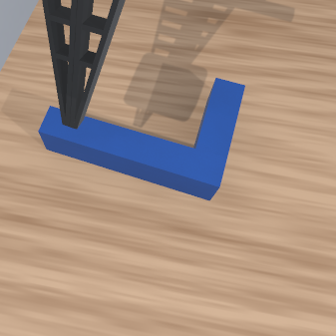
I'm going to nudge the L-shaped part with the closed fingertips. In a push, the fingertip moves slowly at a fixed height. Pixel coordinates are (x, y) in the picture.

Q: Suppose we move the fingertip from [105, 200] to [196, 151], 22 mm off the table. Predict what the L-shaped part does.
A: It slides, and turns counterclockwise by about 15° (seen from above).
